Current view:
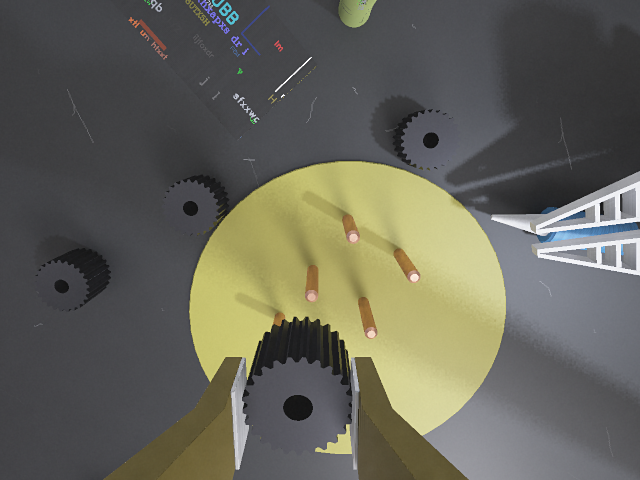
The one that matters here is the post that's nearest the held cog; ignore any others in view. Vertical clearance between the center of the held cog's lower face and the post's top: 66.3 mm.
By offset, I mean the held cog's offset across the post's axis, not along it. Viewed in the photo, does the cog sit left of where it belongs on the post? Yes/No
Yes
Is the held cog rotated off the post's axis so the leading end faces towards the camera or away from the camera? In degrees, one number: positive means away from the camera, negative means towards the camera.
0
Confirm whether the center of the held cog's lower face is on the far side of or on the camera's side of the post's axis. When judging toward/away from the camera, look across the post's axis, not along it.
Camera's side
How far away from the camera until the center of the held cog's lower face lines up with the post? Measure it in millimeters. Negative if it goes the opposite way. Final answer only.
7.4
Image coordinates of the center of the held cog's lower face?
(301, 359)
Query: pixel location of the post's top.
(311, 297)
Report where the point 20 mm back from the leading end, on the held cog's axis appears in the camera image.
(298, 401)
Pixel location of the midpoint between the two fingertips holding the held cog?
(298, 393)
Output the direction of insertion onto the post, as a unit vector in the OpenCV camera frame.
[0.00, -0.25, 0.97]
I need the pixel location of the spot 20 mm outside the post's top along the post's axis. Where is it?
(310, 315)
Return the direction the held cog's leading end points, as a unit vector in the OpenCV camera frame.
[0.00, -0.25, 0.97]
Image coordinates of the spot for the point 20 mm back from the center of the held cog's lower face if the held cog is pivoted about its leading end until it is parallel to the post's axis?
(298, 401)
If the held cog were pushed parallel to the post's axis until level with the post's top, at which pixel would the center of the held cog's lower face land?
(308, 281)
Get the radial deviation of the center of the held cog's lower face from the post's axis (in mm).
7.7 mm
